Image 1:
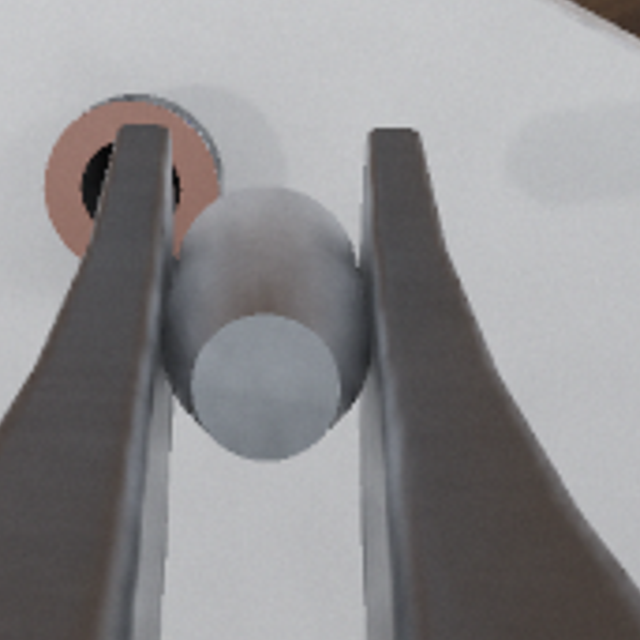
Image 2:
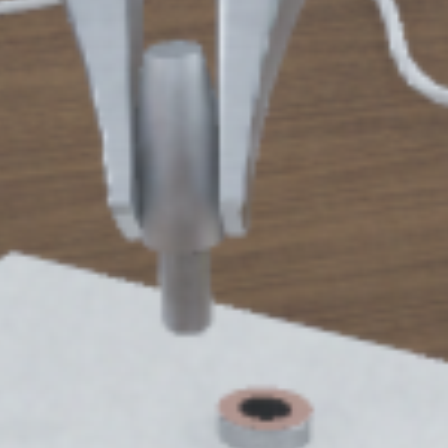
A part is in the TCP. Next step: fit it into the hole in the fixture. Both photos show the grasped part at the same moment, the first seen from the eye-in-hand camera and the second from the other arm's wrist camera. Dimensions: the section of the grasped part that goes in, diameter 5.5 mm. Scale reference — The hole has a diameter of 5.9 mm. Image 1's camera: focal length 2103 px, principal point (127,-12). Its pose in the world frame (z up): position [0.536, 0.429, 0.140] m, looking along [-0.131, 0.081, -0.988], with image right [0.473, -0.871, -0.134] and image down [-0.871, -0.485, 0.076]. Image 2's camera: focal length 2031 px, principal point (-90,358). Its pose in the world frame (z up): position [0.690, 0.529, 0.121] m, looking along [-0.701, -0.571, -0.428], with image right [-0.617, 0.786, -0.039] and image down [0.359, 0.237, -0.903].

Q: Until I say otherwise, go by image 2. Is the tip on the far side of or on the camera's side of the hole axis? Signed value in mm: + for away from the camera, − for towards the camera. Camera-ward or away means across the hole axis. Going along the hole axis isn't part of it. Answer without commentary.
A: 0.9
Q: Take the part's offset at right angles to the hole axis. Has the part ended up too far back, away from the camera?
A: Yes
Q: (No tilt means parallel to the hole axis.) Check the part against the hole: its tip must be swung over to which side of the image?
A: Left
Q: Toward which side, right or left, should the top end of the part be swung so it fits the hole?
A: right
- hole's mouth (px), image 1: (130,188)
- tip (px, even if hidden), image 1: (267,234)
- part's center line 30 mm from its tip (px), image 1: (265,375)
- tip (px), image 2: (188,329)
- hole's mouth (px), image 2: (264,408)
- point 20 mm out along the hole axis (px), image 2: (271,240)
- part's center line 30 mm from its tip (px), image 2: (174,66)
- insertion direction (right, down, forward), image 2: [0.04, 0.90, 0.43]
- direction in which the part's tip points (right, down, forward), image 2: [0.10, 0.90, 0.42]
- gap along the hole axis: 8.9 mm
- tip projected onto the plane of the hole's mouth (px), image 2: (186,402)
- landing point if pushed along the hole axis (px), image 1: (277,204)
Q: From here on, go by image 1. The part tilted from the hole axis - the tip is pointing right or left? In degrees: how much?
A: left, 4°
